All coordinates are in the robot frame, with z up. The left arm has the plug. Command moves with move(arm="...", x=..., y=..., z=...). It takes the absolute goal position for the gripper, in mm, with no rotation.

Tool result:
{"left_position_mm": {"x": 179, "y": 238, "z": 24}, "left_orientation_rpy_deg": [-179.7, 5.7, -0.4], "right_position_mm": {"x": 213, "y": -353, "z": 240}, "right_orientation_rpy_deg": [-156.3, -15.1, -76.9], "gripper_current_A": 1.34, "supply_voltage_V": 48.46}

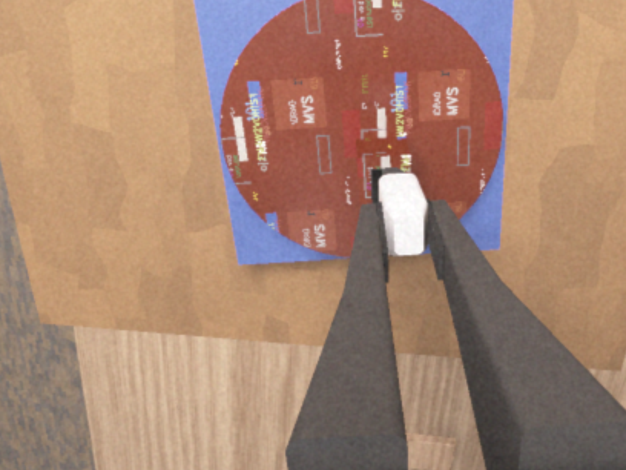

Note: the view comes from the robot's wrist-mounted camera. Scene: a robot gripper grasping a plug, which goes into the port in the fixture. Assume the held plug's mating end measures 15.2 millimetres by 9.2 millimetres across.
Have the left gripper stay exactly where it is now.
move(arm="left", x=179, y=238, z=24)

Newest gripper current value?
1.34 A
